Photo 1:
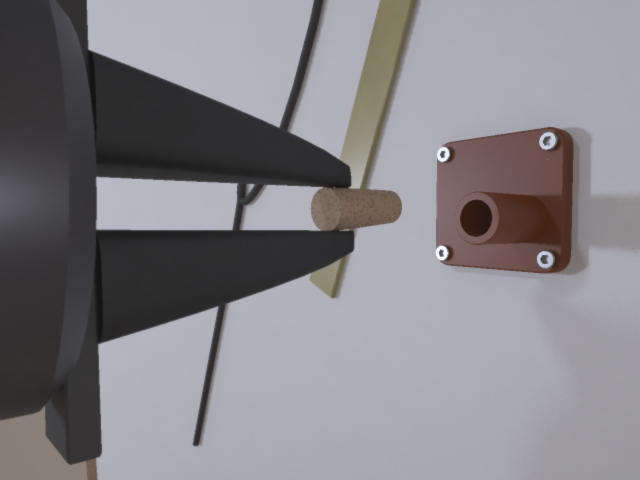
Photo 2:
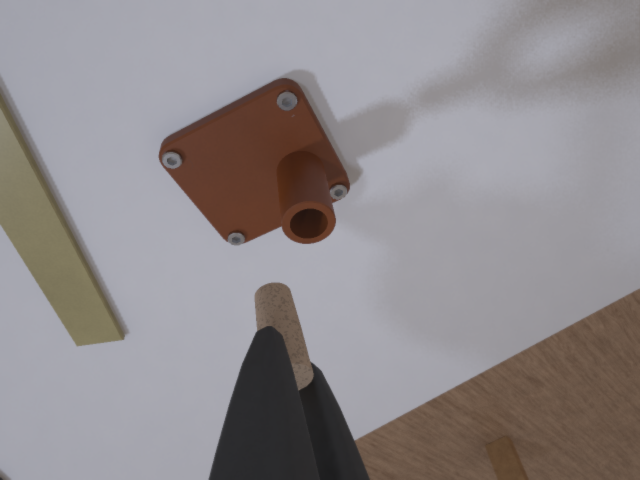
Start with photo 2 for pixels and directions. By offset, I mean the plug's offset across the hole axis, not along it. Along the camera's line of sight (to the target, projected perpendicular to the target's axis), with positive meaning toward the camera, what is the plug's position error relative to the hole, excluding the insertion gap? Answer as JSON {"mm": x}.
{"mm": -2.0}

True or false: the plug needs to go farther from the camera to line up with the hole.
False

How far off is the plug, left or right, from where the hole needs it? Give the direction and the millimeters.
13.6 mm left

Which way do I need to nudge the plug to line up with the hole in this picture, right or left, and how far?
Right, 13.6 mm

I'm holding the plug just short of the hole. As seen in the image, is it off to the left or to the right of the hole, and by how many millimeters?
To the left, 13.6 mm

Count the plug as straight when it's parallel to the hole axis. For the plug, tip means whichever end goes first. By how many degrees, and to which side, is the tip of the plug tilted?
5° to the left

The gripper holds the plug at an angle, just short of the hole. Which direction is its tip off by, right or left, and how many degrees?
Left, 5 degrees

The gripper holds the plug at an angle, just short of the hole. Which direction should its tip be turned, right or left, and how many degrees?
Right, 5 degrees
